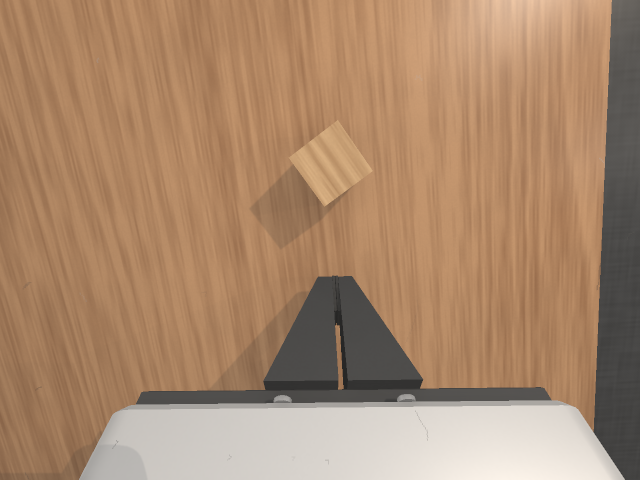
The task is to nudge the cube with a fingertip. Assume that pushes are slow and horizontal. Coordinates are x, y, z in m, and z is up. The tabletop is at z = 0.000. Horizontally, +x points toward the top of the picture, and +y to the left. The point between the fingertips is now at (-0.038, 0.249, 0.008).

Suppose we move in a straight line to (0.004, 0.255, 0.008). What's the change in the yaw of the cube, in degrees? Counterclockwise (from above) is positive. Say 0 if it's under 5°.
-15

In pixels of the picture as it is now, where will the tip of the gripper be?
(322, 184)

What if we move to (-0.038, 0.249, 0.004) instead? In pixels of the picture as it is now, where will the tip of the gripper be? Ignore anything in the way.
(334, 279)
